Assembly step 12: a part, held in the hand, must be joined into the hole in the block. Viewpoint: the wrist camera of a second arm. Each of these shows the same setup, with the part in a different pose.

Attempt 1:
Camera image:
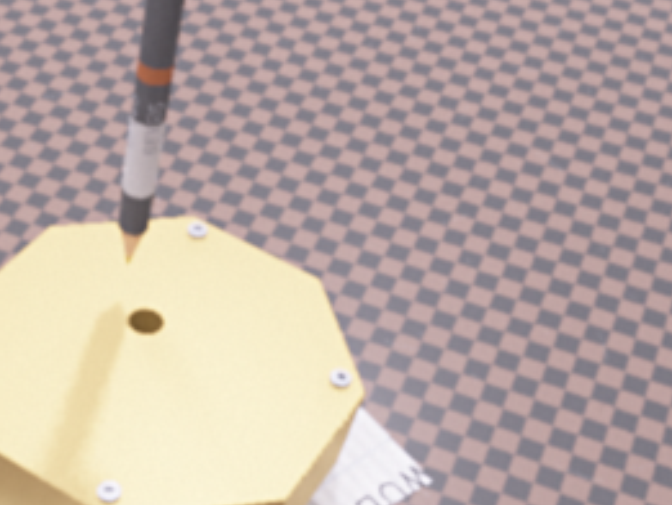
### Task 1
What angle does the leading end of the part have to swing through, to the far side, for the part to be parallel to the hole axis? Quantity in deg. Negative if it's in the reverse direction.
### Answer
0

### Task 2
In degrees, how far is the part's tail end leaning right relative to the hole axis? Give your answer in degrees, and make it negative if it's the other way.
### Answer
3
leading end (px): x=127, y=263
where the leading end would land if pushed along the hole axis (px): x=125, y=290

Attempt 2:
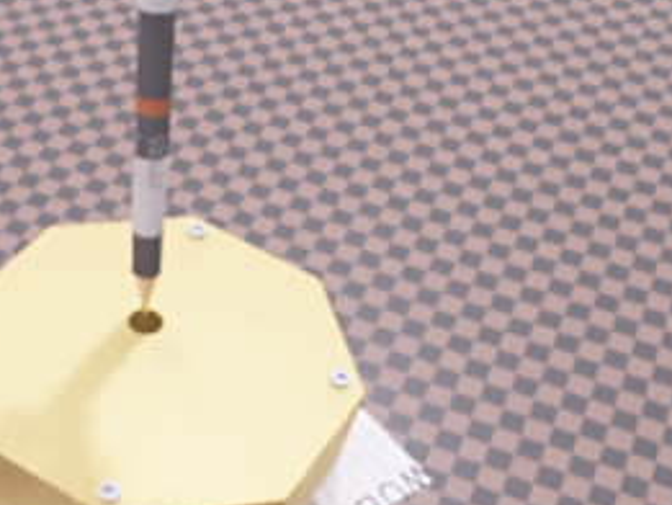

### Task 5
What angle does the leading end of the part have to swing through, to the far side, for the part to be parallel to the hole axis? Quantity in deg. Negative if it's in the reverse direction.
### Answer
12

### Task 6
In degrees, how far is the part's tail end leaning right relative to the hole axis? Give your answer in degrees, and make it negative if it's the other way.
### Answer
-3
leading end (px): x=144, y=312
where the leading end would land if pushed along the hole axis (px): x=144, y=315

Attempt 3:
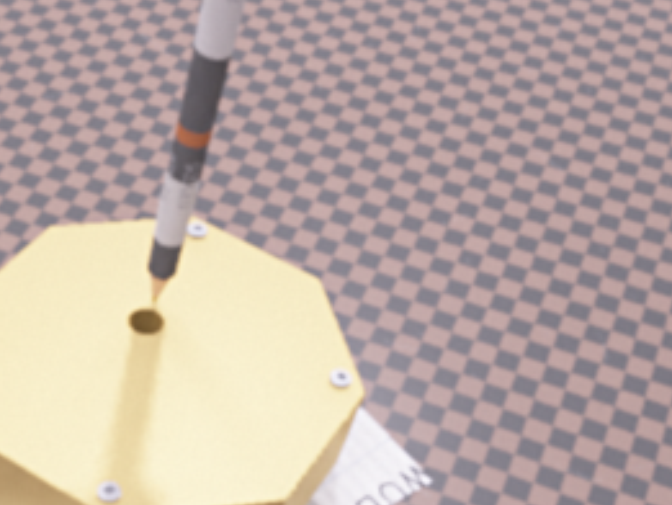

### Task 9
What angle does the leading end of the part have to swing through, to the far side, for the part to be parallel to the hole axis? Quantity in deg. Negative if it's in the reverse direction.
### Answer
-3

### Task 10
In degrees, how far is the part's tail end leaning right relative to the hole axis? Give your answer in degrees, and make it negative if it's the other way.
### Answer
5
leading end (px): x=154, y=302
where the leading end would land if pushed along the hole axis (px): x=153, y=302

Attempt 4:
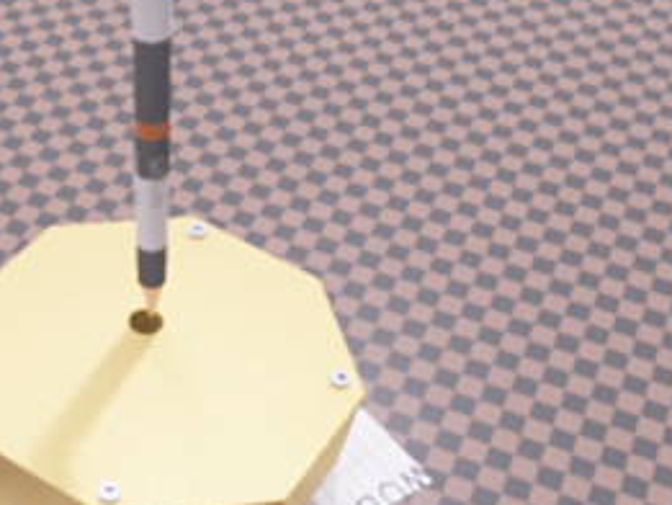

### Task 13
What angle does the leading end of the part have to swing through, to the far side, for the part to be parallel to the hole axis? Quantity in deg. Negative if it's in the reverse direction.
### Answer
3

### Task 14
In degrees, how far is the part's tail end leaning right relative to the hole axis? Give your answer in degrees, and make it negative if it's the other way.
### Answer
-5
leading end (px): x=151, y=316
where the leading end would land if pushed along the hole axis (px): x=151, y=318

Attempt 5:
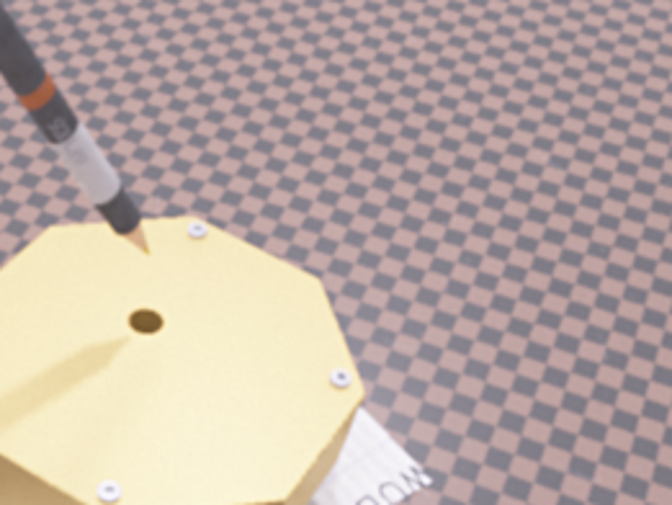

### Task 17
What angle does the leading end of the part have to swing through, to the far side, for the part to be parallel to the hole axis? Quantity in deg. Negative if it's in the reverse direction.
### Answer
-10

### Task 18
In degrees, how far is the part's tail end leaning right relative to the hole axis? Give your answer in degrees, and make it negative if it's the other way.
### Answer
-30
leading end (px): x=148, y=254
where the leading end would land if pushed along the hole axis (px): x=143, y=309

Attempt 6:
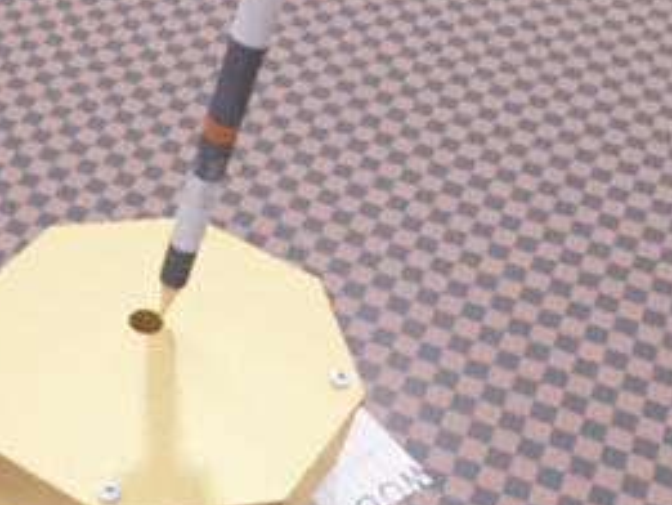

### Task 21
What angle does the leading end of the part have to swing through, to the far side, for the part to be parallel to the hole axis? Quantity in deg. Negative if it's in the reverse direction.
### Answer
6

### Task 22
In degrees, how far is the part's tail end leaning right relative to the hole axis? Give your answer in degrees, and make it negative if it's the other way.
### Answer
8
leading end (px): x=161, y=316
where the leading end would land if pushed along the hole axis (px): x=160, y=320

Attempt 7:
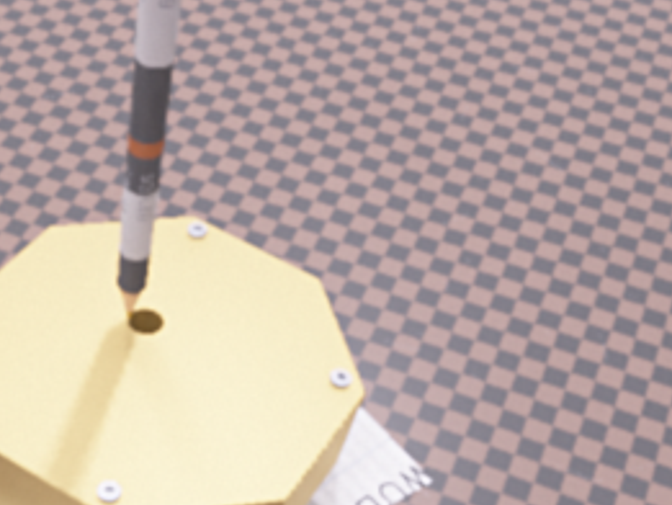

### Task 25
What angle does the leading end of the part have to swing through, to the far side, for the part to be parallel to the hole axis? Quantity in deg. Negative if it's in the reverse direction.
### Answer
-2

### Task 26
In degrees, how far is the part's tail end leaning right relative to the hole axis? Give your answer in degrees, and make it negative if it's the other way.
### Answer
0
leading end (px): x=128, y=317
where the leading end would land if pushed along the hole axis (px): x=128, y=317

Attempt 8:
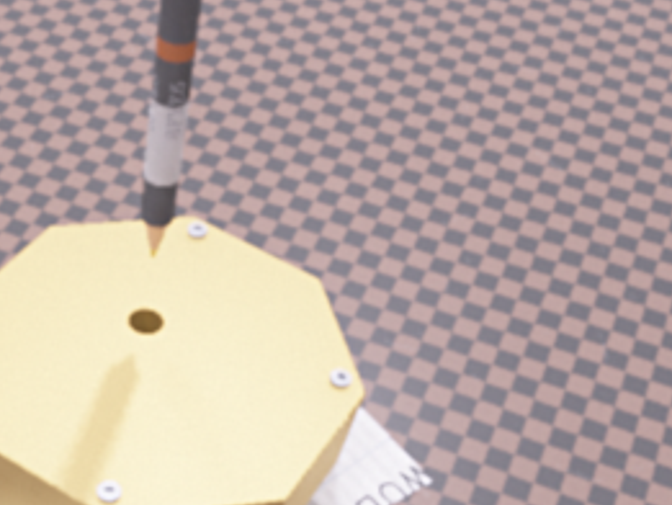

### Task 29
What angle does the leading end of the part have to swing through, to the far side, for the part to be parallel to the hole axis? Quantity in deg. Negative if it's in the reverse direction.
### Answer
0

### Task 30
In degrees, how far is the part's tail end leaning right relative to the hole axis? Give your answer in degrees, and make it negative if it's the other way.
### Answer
0
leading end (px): x=152, y=257
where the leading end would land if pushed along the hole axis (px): x=145, y=321
